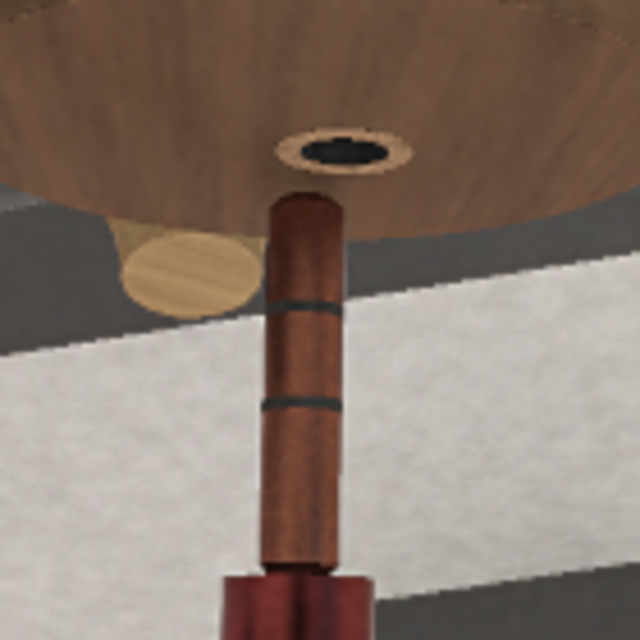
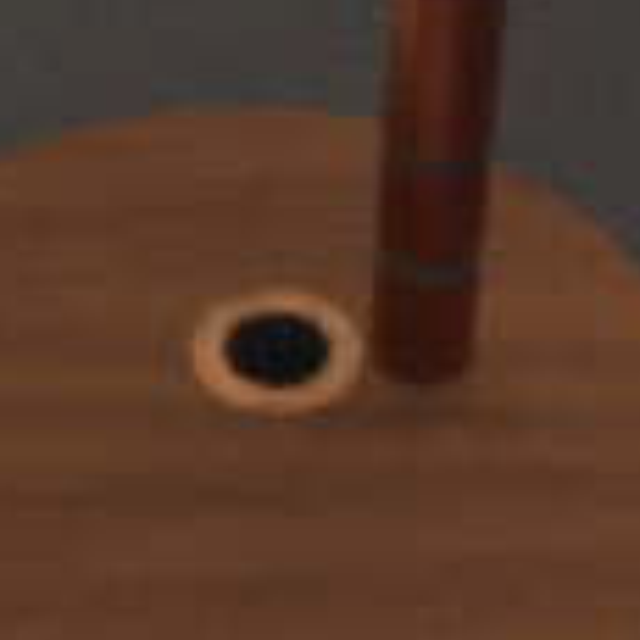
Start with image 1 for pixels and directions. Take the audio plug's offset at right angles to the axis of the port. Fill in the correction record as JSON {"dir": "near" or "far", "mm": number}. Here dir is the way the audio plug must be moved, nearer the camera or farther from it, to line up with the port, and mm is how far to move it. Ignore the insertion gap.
{"dir": "near", "mm": 8.5}
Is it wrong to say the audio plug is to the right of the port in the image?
Yes
